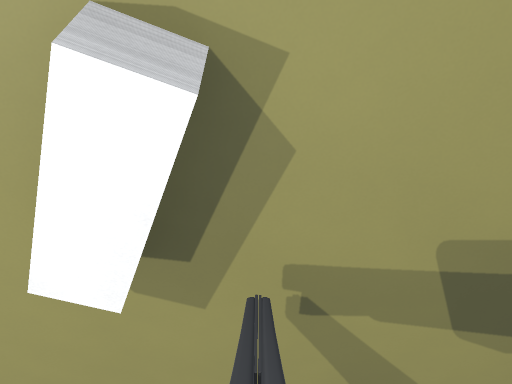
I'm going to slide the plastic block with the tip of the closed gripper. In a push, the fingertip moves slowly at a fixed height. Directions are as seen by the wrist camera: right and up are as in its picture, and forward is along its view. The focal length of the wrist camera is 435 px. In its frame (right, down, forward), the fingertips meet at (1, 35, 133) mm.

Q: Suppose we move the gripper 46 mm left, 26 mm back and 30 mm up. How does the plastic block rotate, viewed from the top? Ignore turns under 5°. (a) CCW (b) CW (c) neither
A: b
